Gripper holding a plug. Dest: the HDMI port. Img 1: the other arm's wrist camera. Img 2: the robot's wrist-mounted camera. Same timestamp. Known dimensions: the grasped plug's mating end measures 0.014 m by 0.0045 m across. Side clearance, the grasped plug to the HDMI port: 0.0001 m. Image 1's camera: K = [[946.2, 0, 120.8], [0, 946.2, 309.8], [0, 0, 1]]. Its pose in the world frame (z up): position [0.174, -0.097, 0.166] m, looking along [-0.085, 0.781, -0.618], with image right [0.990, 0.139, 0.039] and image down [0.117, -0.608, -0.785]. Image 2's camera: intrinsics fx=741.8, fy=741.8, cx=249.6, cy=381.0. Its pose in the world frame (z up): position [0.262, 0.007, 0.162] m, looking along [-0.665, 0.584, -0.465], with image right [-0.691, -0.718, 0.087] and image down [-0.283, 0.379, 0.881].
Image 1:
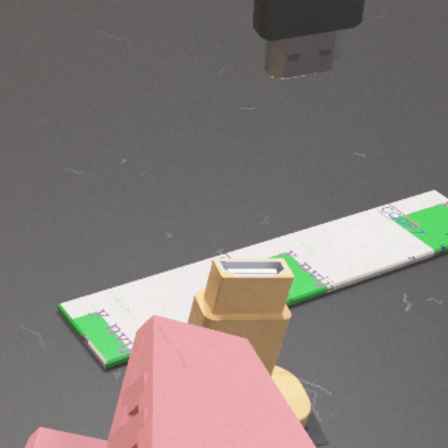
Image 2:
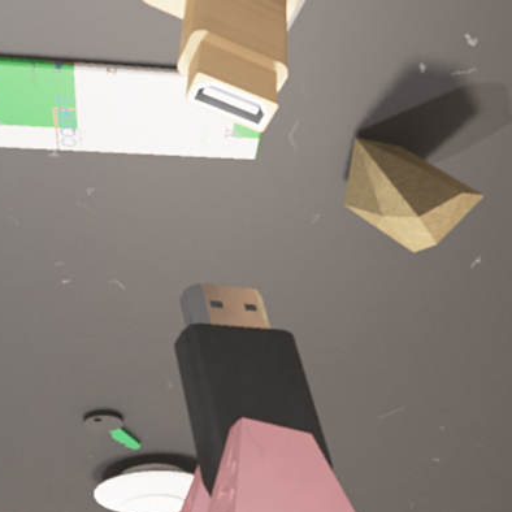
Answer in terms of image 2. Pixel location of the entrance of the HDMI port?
(231, 103)

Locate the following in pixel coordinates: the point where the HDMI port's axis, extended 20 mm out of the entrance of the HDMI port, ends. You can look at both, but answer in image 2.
(227, 177)

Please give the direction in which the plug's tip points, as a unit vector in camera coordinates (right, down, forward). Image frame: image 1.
[0.05, 0.72, 0.69]

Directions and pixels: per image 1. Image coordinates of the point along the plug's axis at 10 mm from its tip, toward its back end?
(307, 21)

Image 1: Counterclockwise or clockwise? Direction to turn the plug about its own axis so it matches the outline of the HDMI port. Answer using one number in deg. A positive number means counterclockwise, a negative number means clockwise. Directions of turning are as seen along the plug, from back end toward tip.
0

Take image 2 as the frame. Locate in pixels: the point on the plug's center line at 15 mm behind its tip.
(242, 369)

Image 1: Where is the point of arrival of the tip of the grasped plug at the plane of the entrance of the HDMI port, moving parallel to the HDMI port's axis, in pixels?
(248, 263)

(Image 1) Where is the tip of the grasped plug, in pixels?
(303, 69)

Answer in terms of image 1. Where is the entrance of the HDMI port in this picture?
(253, 267)

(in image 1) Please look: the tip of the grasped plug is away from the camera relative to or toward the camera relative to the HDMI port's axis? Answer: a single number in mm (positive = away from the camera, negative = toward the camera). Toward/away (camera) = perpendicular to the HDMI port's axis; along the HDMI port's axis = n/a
1

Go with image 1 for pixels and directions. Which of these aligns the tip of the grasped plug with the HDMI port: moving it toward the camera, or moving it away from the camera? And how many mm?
Toward, 1 mm

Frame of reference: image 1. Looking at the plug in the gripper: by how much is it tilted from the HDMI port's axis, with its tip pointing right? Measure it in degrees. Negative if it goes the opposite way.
10

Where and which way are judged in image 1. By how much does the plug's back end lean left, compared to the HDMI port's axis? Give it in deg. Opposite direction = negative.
10

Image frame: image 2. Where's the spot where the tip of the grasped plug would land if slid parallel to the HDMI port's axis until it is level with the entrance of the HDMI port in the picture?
(231, 110)

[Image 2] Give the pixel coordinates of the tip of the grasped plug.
(222, 293)

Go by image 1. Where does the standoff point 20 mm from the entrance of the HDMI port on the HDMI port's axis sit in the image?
(276, 187)

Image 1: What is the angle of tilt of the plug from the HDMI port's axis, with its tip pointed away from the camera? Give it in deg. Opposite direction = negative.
10

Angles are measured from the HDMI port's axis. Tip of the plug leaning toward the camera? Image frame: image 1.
No

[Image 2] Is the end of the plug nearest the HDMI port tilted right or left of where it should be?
left

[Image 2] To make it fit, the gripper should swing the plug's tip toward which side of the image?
Right
